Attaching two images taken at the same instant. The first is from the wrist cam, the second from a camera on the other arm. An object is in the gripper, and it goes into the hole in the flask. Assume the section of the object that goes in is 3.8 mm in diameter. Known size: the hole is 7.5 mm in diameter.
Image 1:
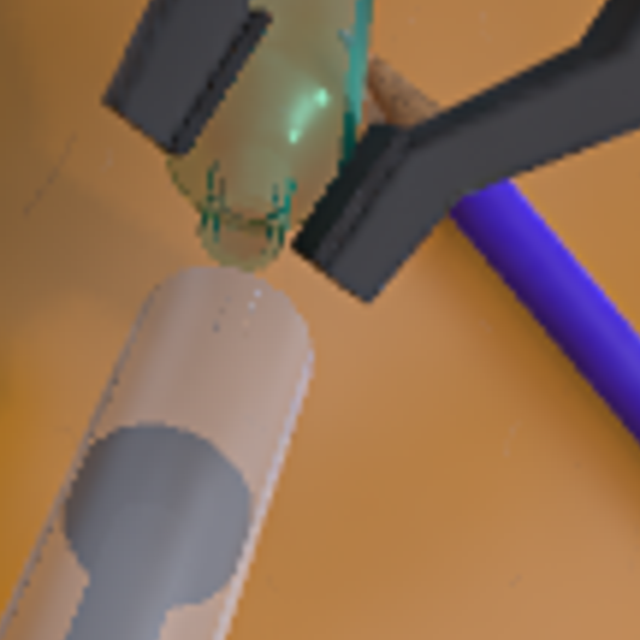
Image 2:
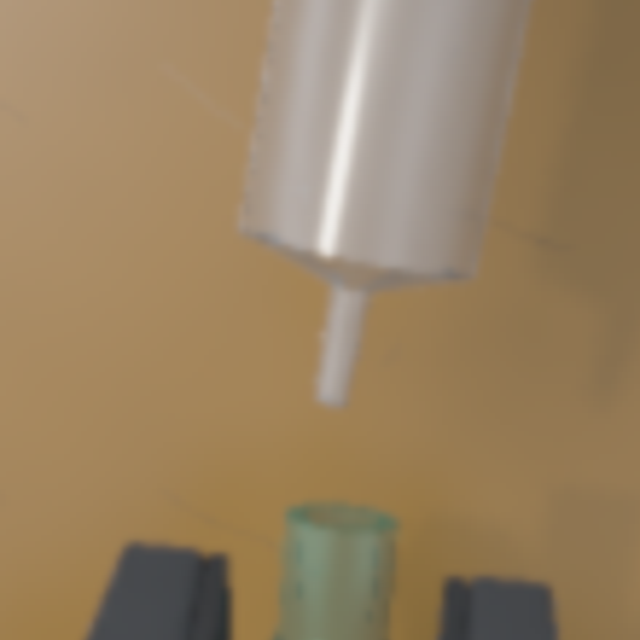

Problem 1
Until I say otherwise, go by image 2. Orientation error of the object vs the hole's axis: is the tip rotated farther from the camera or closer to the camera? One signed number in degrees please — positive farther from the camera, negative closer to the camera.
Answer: -2.7
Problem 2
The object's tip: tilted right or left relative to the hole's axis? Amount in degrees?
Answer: Left, 5.8°
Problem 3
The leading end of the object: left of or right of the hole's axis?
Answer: Left
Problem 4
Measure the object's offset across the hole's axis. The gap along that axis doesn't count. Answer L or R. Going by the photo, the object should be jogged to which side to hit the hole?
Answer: R
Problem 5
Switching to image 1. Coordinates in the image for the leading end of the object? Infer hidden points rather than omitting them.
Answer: (246,289)
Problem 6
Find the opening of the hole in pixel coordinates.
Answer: (241,233)
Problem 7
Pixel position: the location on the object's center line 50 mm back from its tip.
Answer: (147,546)
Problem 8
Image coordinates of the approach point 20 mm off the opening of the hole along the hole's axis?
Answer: (225,324)
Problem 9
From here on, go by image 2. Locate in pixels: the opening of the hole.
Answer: (342,517)
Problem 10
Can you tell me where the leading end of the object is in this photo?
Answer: (330,402)
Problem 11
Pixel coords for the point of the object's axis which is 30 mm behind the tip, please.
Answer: (392,61)
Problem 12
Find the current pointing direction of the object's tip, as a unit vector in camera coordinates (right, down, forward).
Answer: [-0.19, 0.93, 0.32]
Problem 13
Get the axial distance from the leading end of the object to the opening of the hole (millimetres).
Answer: 11 mm
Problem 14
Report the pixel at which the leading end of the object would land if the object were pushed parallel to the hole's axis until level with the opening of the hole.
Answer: (322,515)
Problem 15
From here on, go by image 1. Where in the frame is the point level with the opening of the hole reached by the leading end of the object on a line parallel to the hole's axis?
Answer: (254,240)
